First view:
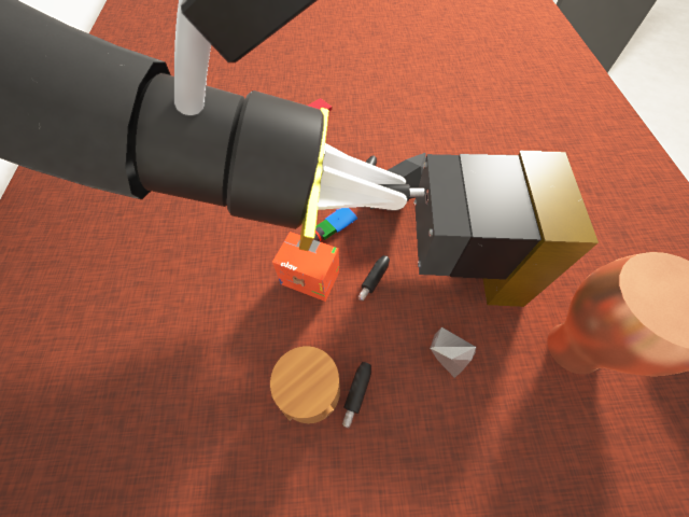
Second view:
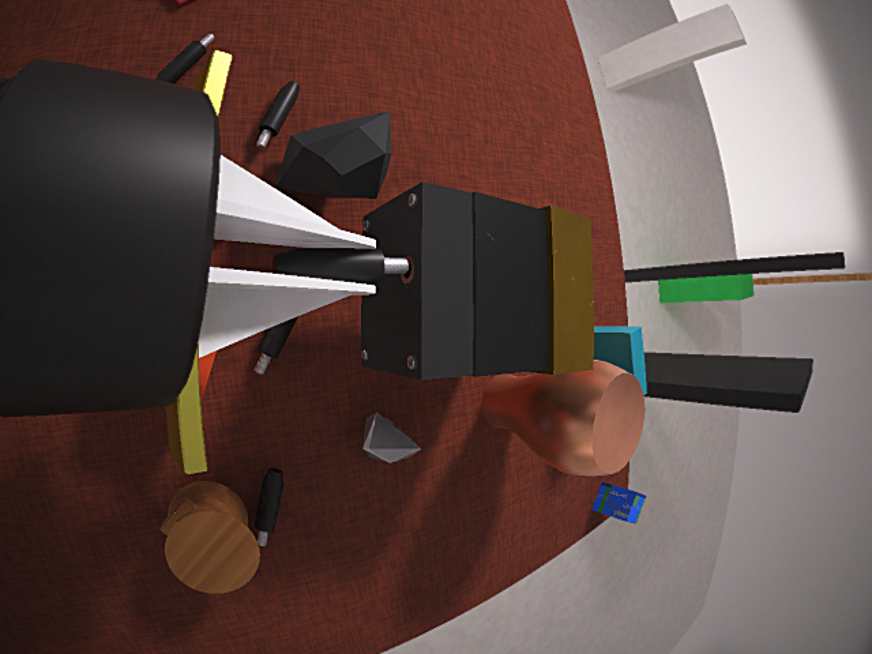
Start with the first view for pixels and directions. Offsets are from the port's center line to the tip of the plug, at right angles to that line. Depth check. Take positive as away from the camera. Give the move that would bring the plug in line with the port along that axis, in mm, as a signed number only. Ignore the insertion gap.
+2

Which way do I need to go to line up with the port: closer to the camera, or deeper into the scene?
Deeper into the scene.

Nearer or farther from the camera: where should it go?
farther

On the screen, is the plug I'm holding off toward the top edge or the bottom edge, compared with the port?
top
